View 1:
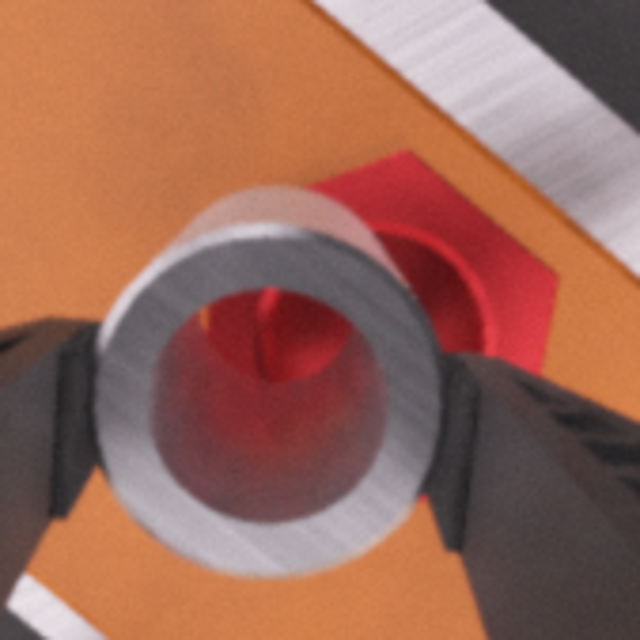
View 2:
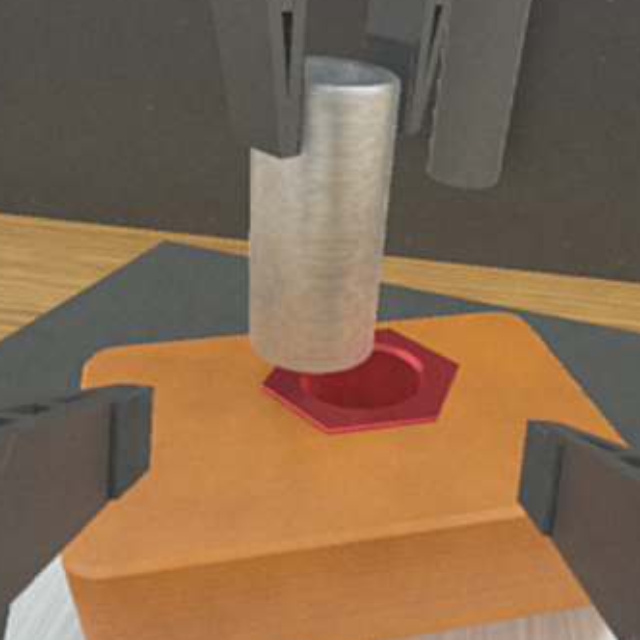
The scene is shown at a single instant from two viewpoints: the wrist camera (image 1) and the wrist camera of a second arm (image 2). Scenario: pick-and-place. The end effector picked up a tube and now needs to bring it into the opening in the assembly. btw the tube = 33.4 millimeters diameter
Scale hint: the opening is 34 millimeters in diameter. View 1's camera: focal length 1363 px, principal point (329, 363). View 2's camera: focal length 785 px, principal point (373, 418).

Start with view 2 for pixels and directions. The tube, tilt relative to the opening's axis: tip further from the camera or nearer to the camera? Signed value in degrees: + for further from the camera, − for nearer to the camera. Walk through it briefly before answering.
If it were straight, the tube would be seen about 61° from end-on
It's seen about 61° from end-on
Its back end leans 61 - 61 = 0°
Answer: 0

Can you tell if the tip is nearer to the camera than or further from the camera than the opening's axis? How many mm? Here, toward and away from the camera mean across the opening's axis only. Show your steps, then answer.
Tip at (311, 340), opening at (362, 373)
Gap along the axis ≈ 14.5 mm
Pushed straight in, it lands at (312, 385)
Its miss has a component of 11.5 px nearer to the camera
Scale that way ≈ 1.87 px/mm
Offset = 11.5 / 1.87 = 6.1 mm
Answer: 6.1 mm nearer
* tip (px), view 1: (277, 305)
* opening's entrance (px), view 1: (374, 343)
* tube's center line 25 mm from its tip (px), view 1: (274, 333)
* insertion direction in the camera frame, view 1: [0.03, -0.13, 0.99]
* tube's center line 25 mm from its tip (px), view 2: (316, 254)
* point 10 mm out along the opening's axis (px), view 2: (362, 343)
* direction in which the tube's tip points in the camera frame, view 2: [-0.09, 0.82, 0.56]
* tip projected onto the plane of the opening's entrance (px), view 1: (283, 297)

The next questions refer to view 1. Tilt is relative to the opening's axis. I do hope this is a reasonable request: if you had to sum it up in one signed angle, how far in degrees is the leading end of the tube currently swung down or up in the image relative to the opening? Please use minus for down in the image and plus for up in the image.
+3°

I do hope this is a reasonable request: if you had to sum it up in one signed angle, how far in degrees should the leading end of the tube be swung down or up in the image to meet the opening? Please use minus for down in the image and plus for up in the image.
-3°

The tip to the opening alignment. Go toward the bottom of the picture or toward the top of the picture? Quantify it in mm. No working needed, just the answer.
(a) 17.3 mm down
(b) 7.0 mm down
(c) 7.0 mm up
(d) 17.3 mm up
b

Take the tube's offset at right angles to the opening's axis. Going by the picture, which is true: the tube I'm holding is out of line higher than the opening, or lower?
higher
